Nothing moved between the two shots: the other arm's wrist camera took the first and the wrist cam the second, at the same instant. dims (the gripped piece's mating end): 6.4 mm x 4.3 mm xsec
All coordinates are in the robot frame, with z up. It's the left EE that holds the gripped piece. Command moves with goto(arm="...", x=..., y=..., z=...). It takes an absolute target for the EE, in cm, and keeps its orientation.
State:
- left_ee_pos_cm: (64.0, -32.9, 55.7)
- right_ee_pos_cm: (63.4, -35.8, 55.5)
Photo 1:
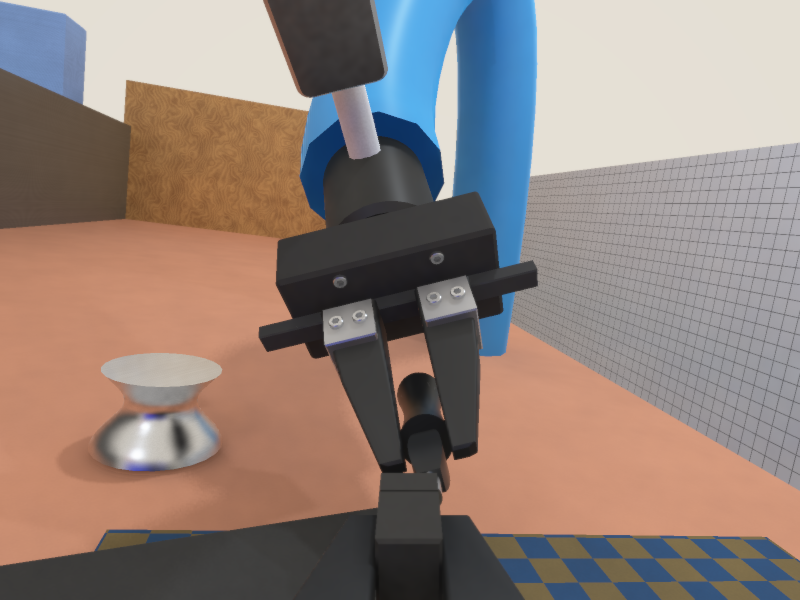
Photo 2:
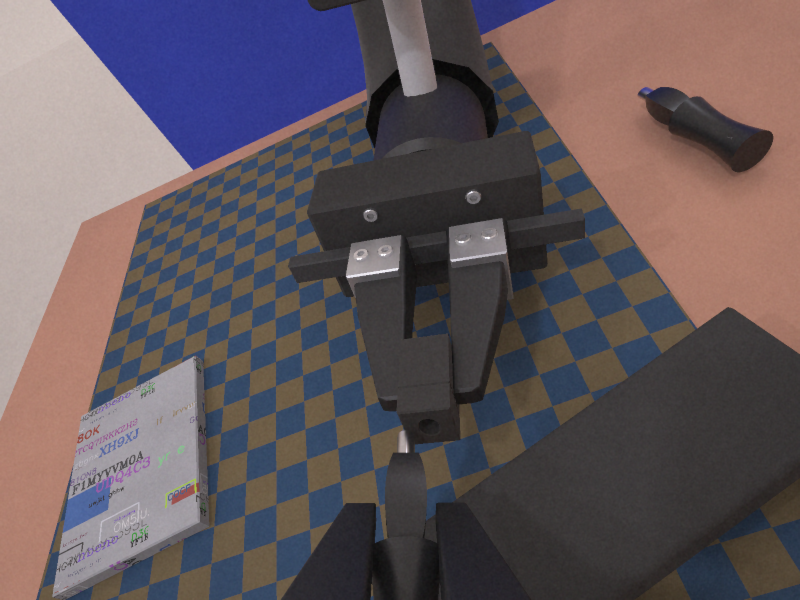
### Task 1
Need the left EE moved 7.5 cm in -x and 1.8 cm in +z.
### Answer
goto(arm="left", x=56.5, y=-32.9, z=57.5)
